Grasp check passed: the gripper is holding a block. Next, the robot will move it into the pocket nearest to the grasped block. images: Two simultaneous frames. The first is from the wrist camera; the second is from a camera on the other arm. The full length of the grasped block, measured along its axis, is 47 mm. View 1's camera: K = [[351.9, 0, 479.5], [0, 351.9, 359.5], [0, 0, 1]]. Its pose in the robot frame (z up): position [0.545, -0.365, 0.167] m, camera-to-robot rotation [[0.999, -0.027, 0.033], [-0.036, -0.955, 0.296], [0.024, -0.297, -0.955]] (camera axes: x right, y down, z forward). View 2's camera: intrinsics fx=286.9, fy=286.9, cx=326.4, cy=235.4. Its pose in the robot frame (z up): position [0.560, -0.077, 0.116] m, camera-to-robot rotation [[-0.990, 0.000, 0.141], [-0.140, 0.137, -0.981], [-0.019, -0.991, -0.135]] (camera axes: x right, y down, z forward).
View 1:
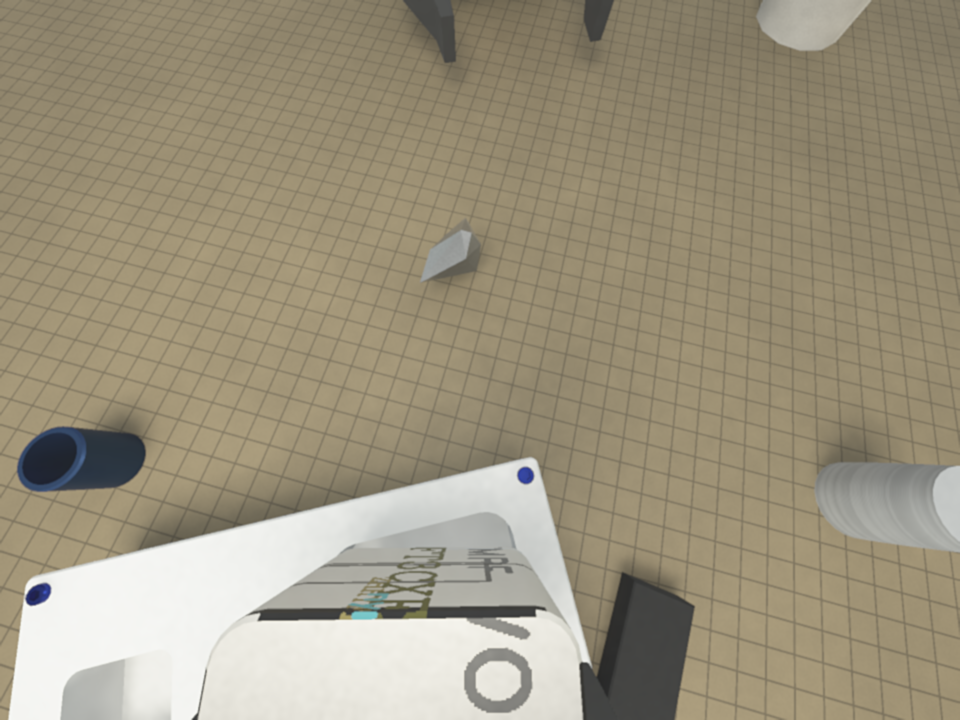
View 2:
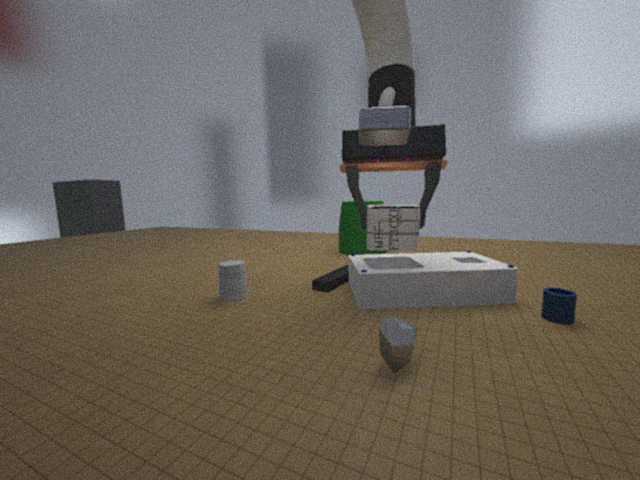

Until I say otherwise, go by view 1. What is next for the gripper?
Twist the block 13° counterclockwise, as seen from its rear end. Then push it straight in.
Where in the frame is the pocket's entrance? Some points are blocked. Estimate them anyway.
(435, 633)
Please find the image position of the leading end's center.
(427, 666)
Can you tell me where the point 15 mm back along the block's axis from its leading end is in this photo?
(419, 704)
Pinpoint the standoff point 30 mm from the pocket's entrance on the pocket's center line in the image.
(422, 691)
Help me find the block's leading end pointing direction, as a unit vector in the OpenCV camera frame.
[-0.02, 0.30, 0.95]
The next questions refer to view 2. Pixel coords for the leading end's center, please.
(391, 246)
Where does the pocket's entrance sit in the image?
(391, 262)
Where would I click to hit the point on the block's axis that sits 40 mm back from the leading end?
(392, 211)
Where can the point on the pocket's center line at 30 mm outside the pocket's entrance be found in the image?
(391, 237)
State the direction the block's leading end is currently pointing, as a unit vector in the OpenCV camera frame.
[0.02, 0.99, 0.13]
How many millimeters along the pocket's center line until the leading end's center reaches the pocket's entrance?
19.0 mm
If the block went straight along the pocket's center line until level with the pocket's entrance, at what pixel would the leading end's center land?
(391, 262)
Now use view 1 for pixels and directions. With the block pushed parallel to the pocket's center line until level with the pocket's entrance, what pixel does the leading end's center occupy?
(435, 633)
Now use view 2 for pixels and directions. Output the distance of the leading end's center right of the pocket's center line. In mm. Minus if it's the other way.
0.1
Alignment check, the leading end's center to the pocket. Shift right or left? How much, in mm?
left, 0.1 mm
